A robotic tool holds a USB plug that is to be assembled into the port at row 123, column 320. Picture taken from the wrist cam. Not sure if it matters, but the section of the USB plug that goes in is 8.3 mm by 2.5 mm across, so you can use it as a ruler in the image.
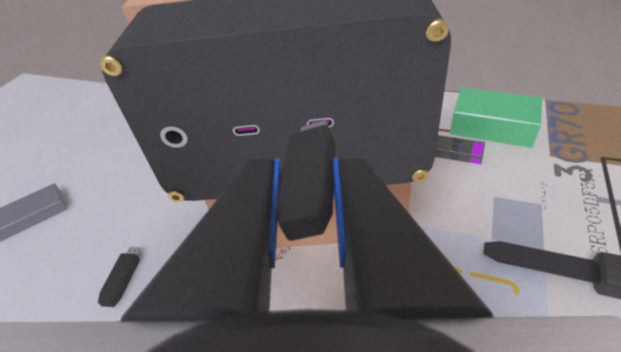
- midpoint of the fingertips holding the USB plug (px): [306, 166]

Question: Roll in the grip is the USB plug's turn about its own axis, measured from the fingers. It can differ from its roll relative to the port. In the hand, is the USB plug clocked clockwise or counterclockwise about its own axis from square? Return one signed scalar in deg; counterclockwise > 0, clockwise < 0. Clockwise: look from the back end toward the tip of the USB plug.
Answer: 21.4

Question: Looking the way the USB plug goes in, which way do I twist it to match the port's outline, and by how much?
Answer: Clockwise, 15.5°

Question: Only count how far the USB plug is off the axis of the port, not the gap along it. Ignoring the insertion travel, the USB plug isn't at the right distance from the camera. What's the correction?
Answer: Move it farther from the camera.
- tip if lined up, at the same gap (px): [322, 172]

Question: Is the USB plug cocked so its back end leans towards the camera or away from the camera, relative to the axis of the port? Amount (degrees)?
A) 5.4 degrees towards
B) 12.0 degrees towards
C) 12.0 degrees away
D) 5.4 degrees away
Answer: A

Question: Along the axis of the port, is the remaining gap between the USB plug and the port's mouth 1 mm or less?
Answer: no
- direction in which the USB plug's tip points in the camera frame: [0.07, -0.62, 0.78]
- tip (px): [314, 126]

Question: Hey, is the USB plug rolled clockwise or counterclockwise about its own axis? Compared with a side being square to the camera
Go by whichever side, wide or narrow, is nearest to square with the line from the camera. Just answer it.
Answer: counterclockwise
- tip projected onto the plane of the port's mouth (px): [312, 79]
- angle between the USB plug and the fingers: 6.7 degrees
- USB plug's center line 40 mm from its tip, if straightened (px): [317, 236]
